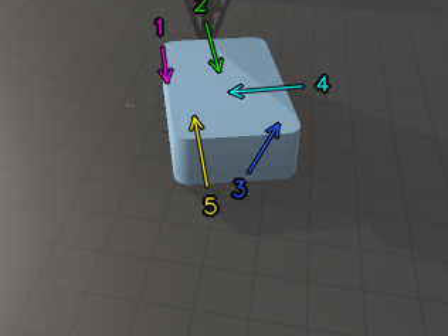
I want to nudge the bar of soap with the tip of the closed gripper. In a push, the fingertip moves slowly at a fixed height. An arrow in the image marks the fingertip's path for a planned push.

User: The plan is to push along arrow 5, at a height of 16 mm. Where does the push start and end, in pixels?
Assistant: From (207, 186) to (194, 117)

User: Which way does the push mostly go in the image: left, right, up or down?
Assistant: up

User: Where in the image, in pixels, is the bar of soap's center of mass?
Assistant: (223, 103)

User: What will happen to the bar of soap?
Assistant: It slides, and turns clockwise by about 10° (seen from above).
